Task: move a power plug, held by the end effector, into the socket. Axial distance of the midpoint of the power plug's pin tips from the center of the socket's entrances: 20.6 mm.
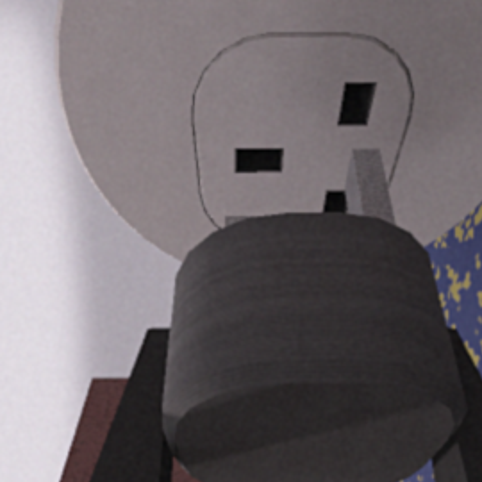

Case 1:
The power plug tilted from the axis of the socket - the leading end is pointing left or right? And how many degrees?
0 degrees
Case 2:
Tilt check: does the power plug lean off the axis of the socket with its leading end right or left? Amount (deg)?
0 degrees
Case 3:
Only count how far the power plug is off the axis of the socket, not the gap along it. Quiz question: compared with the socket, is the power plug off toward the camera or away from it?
Toward it
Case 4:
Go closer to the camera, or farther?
Farther.
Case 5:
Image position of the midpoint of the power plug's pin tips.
(292, 223)
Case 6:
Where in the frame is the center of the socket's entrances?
(296, 160)
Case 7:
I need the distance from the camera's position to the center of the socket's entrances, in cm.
10.6 cm
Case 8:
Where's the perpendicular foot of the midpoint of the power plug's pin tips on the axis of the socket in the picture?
(302, 237)
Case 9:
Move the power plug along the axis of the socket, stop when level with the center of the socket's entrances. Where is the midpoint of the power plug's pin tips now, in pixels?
(287, 145)
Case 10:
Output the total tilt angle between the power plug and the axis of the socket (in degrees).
2 degrees
